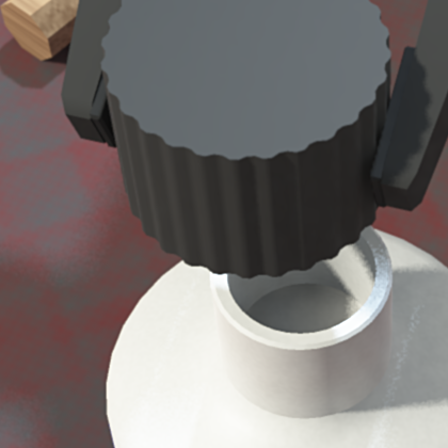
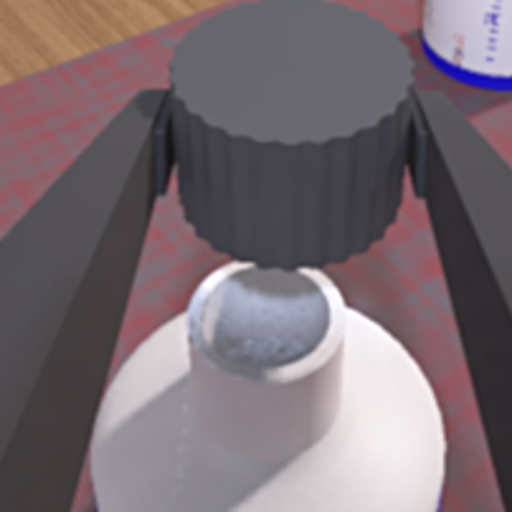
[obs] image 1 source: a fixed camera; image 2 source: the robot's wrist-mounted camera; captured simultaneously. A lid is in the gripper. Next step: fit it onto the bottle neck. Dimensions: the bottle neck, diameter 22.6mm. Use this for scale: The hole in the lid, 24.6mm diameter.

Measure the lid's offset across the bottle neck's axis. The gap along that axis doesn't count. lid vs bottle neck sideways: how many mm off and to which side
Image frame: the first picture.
4.2 mm, left
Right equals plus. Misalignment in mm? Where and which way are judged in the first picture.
-4.2 mm
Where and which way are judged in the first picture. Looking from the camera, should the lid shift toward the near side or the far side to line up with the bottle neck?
Far side
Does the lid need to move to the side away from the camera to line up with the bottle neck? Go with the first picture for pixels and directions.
Yes
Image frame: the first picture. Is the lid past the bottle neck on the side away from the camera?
No
